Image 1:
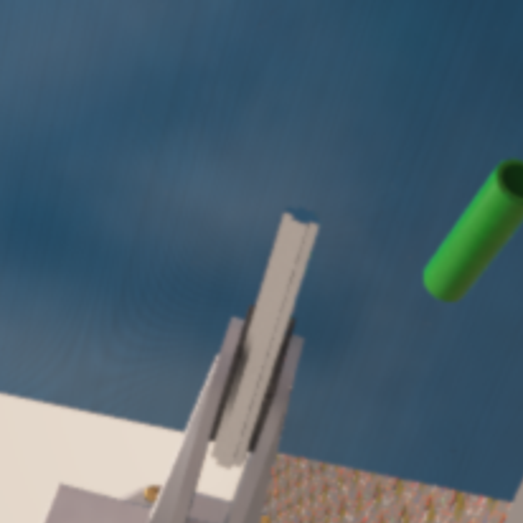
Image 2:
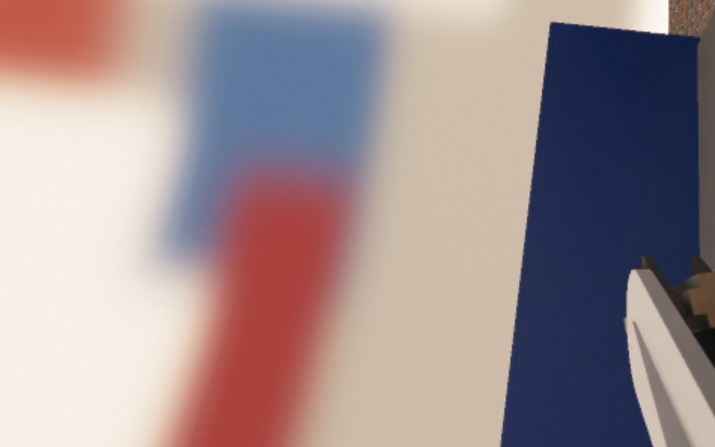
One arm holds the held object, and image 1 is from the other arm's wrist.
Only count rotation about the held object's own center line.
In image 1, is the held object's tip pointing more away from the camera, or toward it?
Toward
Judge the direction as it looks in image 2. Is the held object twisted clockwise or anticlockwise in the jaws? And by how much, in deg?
Anticlockwise, 8 deg
